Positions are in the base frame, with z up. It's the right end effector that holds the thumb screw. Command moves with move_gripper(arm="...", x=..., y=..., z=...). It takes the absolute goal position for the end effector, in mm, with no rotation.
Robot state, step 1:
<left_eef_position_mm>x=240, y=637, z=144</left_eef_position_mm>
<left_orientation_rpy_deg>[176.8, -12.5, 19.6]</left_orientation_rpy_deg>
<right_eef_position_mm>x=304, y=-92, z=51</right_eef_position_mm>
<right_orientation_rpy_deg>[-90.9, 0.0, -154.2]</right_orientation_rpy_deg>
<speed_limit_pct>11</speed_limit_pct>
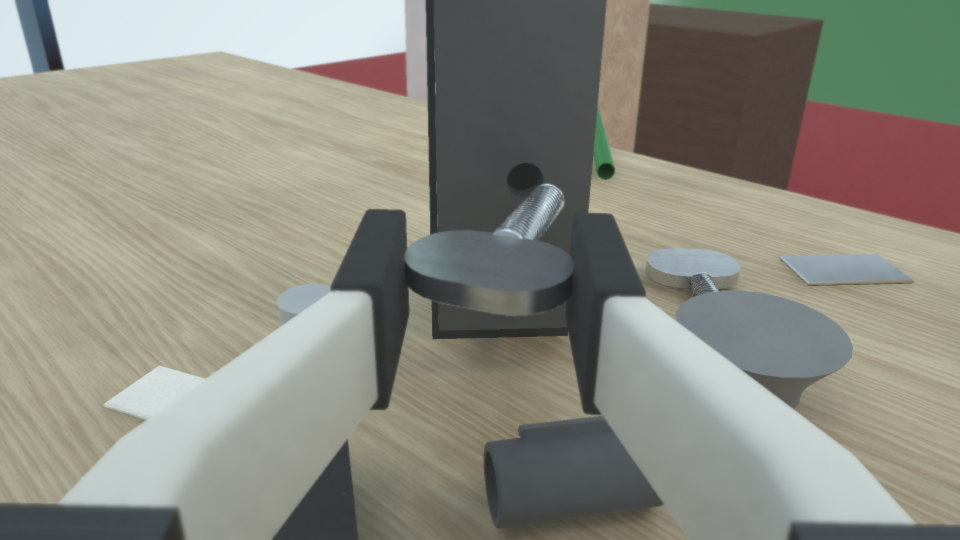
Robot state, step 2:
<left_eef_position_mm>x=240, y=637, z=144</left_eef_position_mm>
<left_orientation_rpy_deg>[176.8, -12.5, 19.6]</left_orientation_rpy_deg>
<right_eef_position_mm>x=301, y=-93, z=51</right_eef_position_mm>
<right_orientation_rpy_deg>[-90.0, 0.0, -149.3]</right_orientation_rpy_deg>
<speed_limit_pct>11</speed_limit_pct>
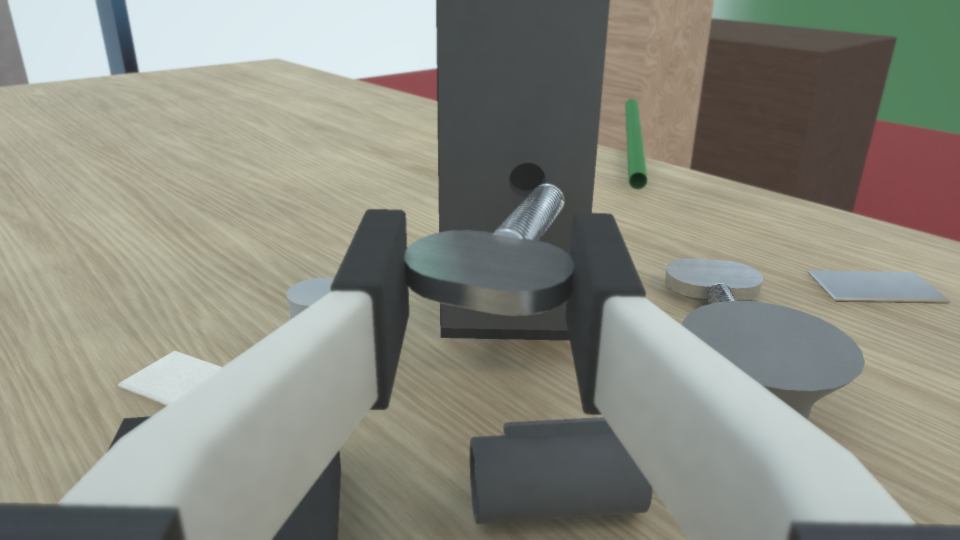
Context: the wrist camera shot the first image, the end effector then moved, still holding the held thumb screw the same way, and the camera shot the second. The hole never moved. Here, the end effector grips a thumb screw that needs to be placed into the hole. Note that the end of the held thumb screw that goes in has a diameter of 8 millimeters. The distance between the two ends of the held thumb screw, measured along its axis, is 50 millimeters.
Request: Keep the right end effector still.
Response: move_gripper(arm="right", x=301, y=-93, z=51)
